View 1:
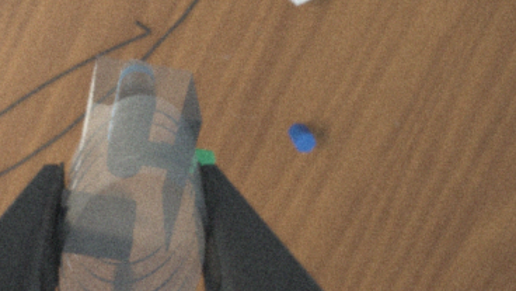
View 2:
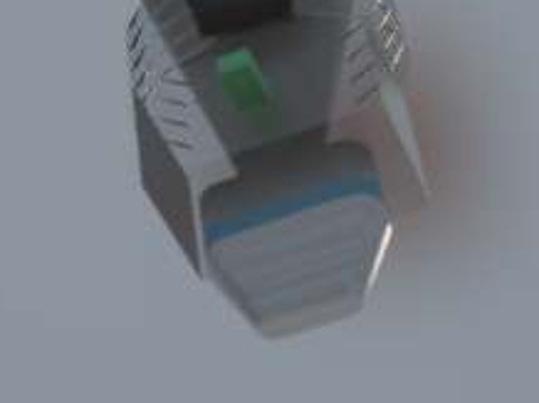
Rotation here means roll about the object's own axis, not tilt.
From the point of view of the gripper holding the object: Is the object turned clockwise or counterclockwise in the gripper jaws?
Clockwise
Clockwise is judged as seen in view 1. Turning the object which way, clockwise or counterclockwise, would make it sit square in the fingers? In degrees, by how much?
Counterclockwise, 10.7°
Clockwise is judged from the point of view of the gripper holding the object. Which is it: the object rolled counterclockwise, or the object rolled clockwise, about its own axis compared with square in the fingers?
Clockwise
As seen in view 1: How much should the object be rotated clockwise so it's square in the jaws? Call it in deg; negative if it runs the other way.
-10.7
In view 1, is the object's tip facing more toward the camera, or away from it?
Away
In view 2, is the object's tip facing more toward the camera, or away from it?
Toward
